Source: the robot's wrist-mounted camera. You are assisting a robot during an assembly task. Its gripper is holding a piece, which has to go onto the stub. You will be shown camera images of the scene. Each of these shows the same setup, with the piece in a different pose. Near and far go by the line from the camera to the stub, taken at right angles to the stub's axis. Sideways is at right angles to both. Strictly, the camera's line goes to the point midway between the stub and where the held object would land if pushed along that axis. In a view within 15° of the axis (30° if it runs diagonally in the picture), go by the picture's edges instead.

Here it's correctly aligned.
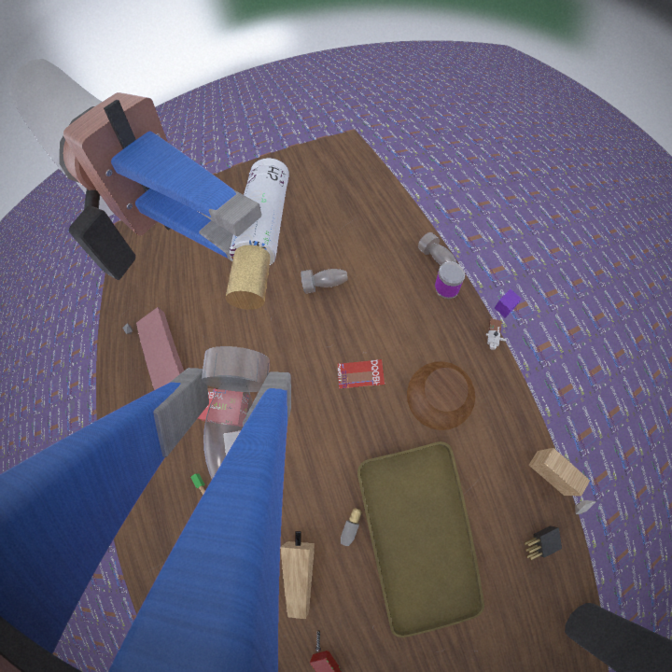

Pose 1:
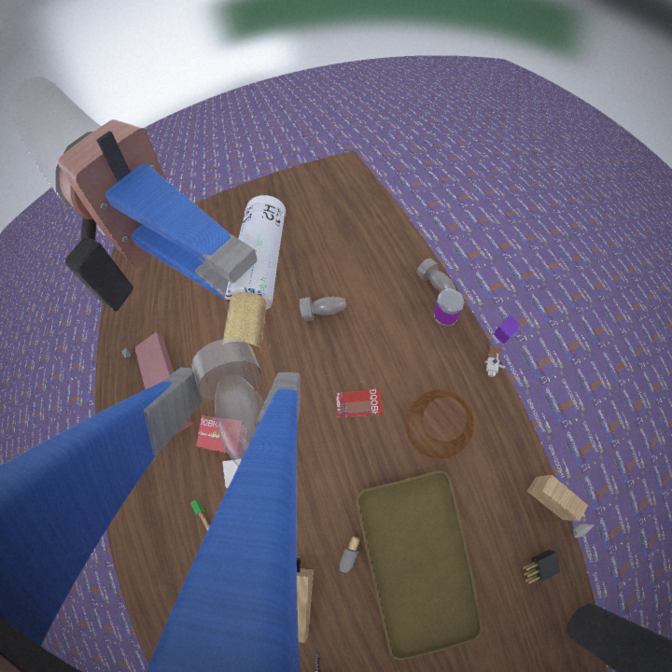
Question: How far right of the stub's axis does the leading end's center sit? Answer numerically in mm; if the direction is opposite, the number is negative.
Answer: -7.6

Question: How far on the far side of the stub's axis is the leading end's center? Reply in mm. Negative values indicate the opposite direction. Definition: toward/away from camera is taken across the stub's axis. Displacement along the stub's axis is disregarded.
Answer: -2.1

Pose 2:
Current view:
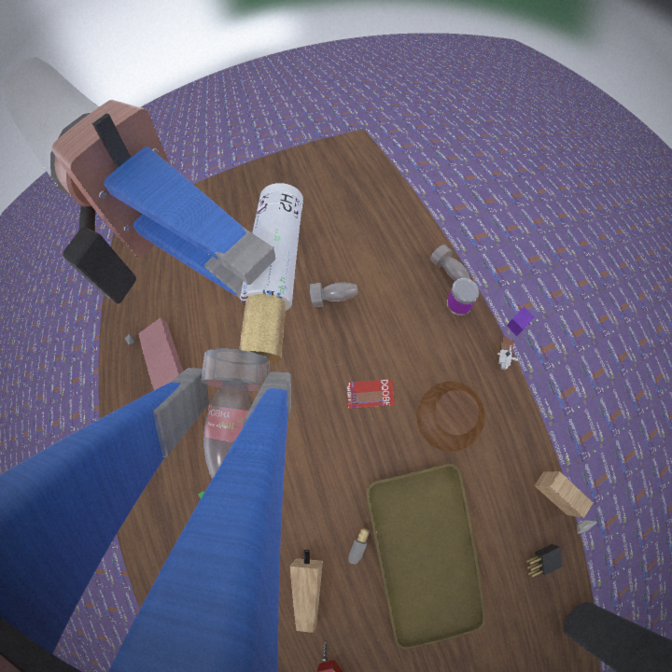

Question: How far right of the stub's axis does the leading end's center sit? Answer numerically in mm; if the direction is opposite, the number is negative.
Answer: -9.3

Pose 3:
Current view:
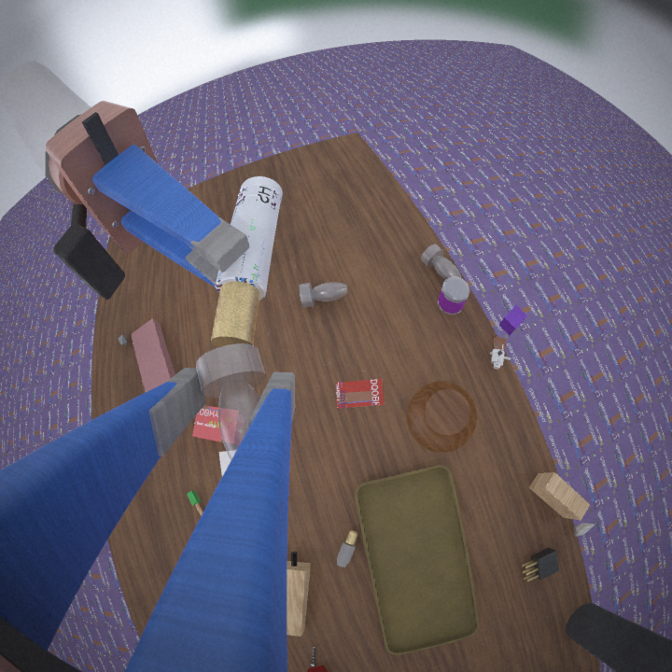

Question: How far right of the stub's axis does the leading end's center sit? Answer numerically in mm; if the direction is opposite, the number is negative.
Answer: -1.1

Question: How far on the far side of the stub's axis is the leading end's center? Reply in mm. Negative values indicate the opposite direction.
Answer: 4.2

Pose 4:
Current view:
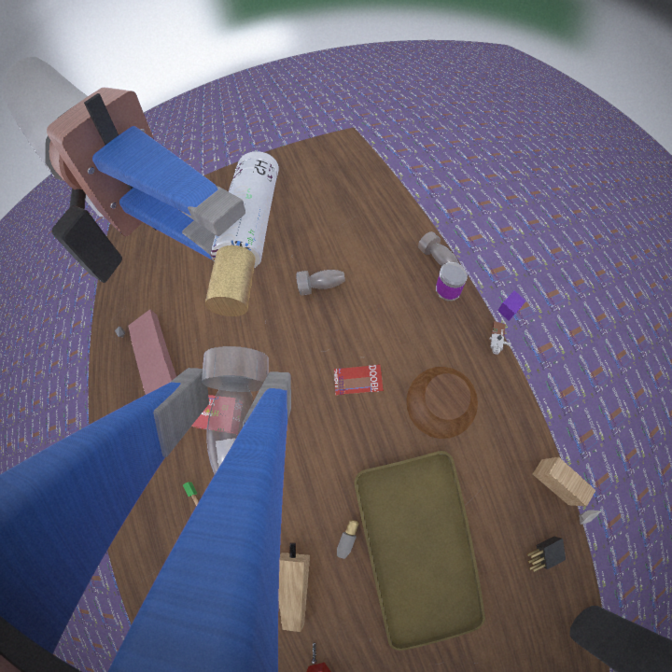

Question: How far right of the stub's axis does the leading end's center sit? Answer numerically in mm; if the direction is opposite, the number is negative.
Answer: 7.0

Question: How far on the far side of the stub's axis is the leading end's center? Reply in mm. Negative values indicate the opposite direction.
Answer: 9.9

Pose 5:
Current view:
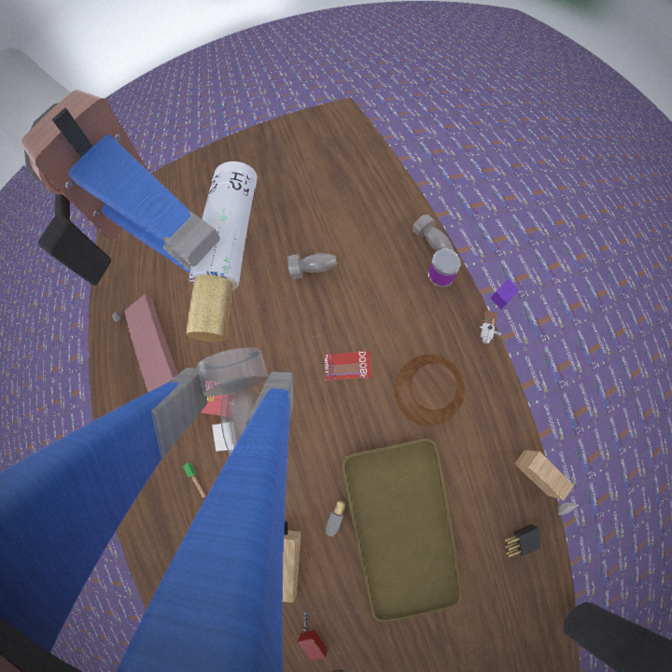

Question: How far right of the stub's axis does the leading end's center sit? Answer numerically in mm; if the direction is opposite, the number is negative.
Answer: 10.4

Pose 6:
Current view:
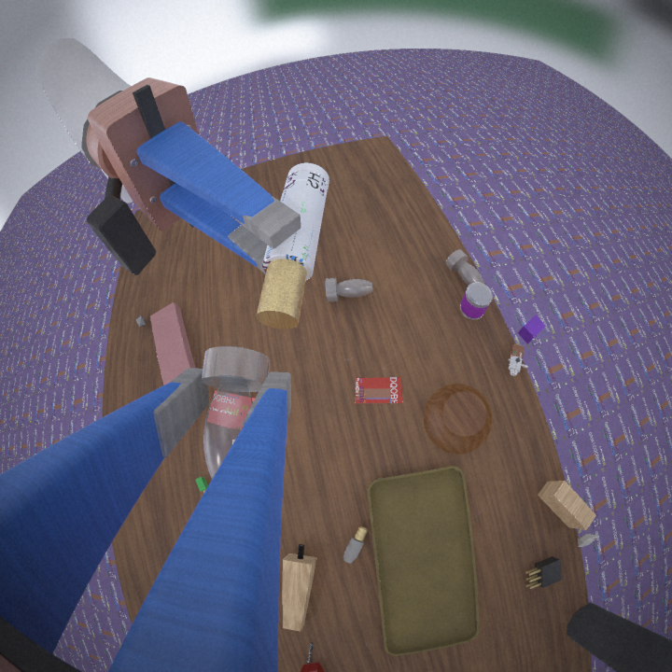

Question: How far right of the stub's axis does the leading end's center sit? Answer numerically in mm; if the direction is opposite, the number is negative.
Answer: -13.1

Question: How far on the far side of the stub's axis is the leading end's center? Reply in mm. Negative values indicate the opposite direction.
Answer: 8.6

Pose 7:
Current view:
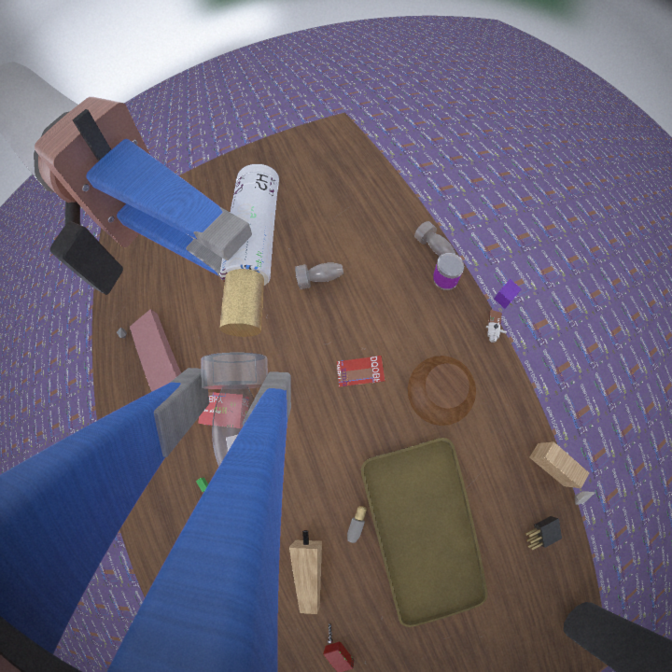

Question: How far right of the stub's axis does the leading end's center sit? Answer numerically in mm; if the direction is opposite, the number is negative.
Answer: -2.0

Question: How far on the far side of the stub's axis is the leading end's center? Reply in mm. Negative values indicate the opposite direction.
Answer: -0.1
